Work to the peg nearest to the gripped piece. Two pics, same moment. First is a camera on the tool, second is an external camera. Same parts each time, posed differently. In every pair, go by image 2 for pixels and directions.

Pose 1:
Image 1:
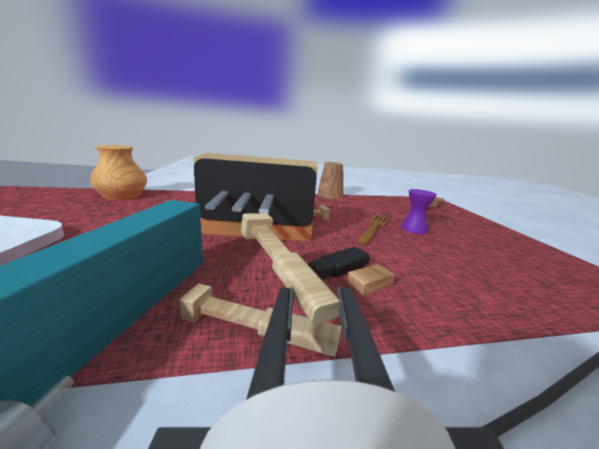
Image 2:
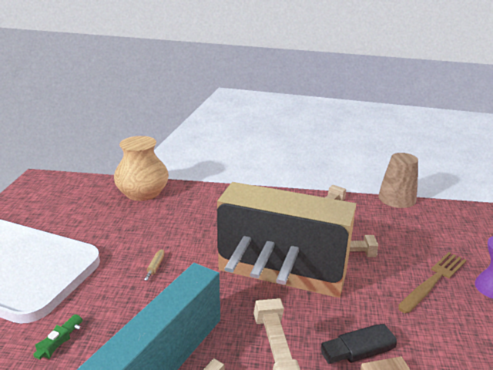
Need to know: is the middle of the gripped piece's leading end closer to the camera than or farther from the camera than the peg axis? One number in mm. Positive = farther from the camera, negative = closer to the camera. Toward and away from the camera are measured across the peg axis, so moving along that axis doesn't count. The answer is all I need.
-0.5
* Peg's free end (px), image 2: x=280, y=282

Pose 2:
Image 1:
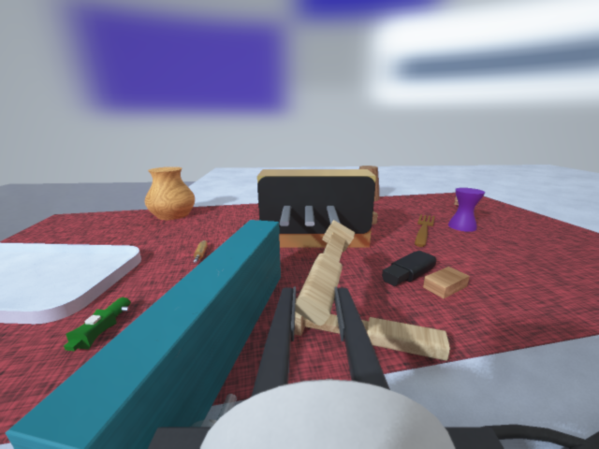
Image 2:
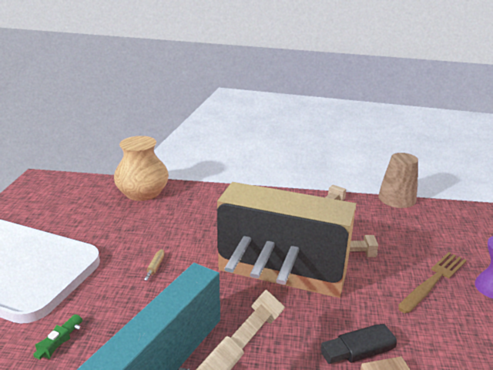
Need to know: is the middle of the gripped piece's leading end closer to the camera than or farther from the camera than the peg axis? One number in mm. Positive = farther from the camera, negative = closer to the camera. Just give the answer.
-2.3
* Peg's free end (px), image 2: x=280, y=282

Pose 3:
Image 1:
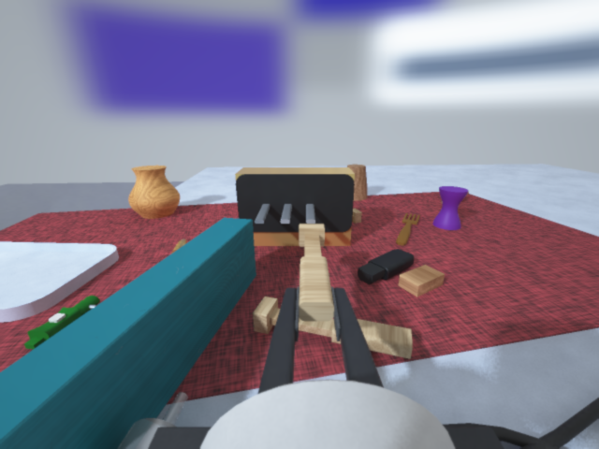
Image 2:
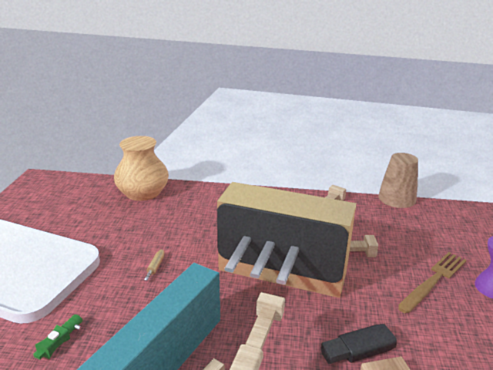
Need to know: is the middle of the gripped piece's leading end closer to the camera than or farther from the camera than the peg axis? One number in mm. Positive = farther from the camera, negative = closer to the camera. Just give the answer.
0.0
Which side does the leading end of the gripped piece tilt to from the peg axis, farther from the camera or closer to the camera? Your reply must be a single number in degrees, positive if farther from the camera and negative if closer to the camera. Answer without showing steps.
0
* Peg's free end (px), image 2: x=280, y=282
